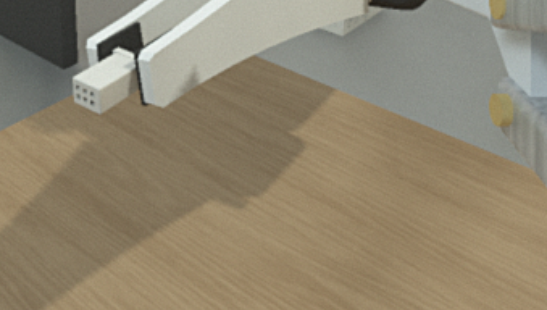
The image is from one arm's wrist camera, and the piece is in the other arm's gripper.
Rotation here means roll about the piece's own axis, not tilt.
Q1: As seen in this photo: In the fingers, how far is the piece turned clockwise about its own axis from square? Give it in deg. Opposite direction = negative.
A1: 9
